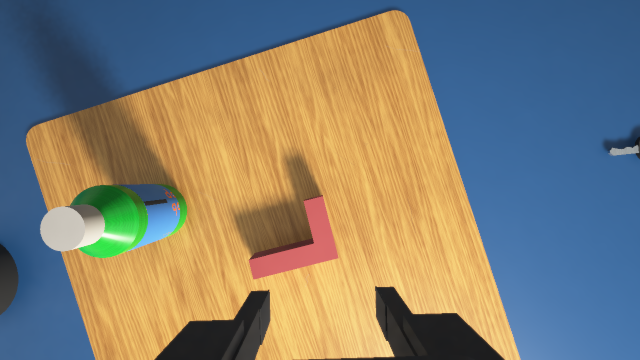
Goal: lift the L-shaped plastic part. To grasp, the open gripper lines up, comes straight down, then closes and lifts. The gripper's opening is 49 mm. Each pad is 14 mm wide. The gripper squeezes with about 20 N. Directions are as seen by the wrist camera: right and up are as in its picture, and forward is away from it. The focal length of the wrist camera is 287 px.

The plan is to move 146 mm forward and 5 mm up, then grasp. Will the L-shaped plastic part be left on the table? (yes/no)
no

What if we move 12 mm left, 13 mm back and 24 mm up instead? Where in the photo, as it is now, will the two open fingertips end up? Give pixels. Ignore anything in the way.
(235, 260) and (352, 256)

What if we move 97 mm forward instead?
(291, 252) and (352, 250)

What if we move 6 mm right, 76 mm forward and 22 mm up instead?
(296, 229) and (363, 227)

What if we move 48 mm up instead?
(270, 201) and (375, 198)

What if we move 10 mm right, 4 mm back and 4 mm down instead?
(291, 316) and (400, 313)

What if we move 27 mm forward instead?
(278, 284) and (366, 281)

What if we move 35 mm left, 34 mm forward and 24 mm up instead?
(220, 238) and (304, 236)
